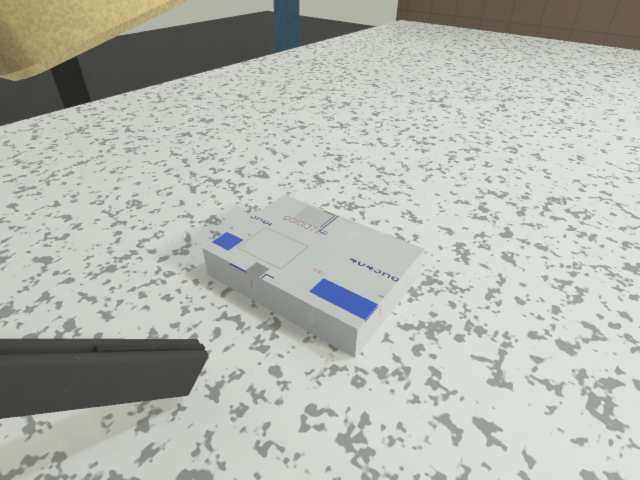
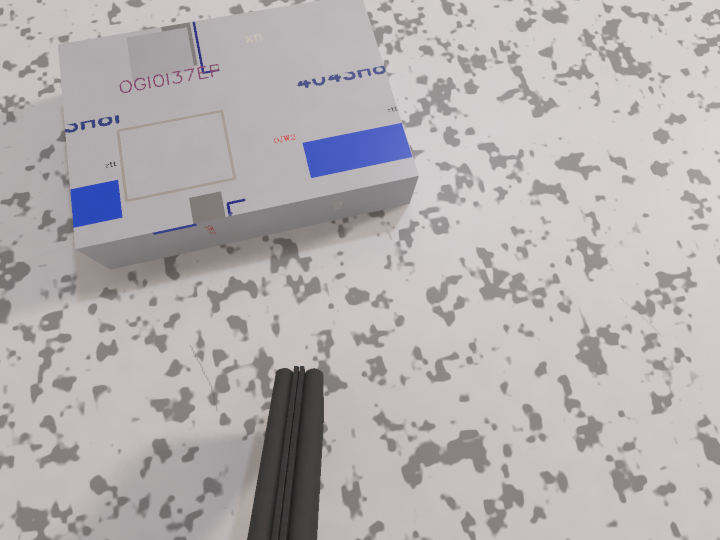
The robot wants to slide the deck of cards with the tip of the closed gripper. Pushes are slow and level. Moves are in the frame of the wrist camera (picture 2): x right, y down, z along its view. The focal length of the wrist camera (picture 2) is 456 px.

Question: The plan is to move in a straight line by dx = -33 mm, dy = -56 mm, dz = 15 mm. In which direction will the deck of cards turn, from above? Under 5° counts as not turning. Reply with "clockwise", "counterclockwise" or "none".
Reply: clockwise
